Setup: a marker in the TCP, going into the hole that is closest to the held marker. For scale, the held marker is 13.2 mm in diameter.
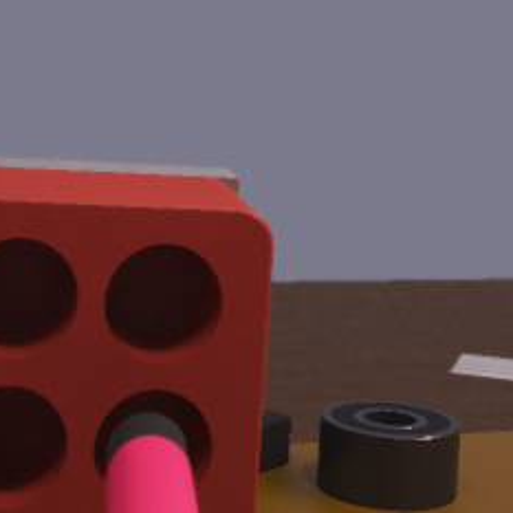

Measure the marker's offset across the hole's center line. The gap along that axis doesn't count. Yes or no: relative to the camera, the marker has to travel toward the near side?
No
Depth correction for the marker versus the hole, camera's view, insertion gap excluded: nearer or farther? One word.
farther
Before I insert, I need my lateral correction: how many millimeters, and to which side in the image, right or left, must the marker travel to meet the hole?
1.1 mm, right
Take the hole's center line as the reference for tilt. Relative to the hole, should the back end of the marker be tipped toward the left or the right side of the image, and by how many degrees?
Toward the right side, 3 degrees
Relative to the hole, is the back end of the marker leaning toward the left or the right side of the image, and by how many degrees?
Toward the left side, 3 degrees
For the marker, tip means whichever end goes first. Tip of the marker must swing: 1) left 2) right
1
